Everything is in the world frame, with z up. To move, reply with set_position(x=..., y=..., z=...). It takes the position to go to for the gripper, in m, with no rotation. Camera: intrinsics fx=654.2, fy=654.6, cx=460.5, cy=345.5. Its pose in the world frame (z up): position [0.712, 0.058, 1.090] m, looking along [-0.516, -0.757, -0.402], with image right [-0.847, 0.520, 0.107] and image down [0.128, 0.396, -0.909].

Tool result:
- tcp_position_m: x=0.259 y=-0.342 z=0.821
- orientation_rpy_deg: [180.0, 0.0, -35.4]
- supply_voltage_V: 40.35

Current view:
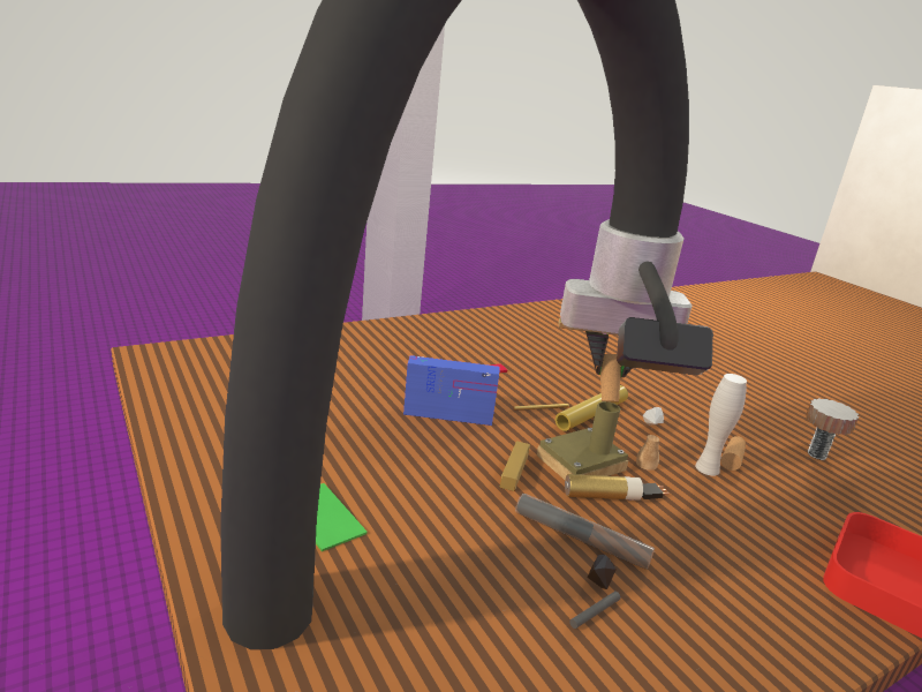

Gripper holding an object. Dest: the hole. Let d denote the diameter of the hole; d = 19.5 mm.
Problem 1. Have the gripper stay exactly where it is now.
set_position(x=0.259, y=-0.342, z=0.821)
